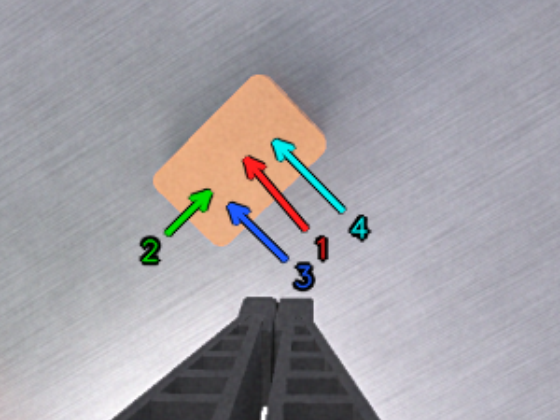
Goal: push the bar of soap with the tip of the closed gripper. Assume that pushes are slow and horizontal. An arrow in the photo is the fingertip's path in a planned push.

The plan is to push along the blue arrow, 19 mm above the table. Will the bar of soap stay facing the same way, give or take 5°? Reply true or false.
false
